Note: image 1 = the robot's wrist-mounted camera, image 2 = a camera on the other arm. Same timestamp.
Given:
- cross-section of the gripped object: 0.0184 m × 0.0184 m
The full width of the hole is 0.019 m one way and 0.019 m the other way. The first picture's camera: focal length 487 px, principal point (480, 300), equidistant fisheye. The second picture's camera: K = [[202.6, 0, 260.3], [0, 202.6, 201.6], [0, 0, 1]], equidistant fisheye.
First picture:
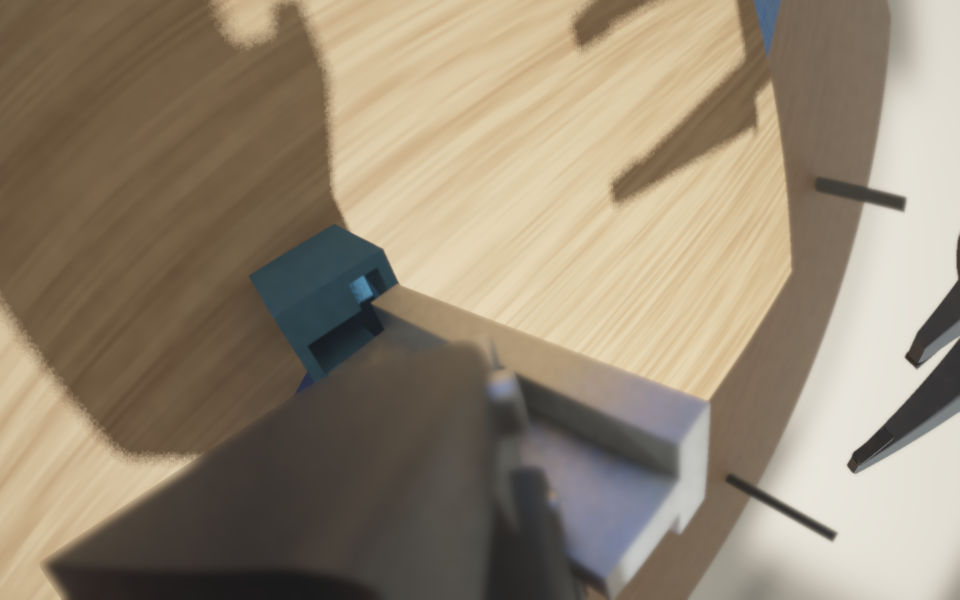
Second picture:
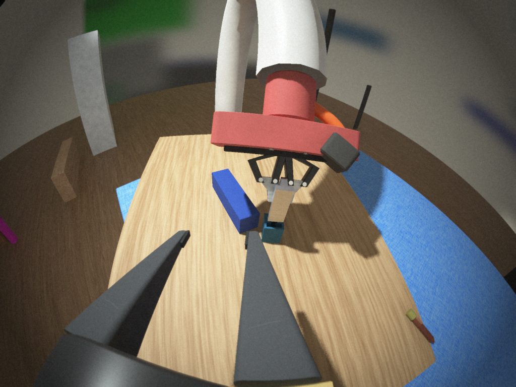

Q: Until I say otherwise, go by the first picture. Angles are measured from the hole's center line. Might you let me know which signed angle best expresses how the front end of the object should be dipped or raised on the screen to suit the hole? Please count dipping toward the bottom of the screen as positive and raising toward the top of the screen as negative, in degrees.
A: -2°

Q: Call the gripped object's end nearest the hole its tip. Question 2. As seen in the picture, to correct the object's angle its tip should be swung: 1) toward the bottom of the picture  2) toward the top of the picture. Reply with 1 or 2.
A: 2

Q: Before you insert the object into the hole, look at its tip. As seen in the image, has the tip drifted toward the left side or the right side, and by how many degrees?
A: The left side, 7 degrees

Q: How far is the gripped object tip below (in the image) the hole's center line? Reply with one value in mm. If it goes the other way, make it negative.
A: +0.1
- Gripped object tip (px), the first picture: (378, 355)
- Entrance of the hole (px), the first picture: (356, 333)
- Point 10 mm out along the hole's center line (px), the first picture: (377, 352)
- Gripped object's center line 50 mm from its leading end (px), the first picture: (621, 498)
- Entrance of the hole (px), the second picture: (274, 221)
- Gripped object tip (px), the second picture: (275, 215)
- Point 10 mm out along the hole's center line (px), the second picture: (275, 215)
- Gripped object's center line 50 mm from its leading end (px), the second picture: (283, 187)
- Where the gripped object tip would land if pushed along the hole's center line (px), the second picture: (274, 221)
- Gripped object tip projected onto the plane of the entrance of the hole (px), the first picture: (355, 333)

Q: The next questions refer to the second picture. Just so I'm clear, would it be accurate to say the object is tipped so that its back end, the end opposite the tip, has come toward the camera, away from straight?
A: Yes

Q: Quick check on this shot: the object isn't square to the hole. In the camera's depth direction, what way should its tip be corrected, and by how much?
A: Toward the camera, 7°
